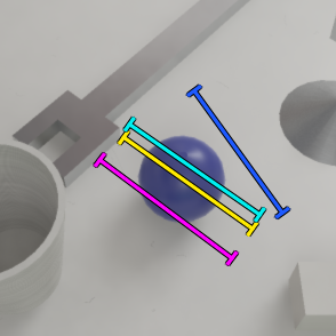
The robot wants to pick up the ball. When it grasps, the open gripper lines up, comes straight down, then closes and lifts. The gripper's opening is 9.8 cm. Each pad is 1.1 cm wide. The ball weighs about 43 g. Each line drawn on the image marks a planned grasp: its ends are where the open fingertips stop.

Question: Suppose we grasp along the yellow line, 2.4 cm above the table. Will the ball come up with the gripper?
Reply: Yes
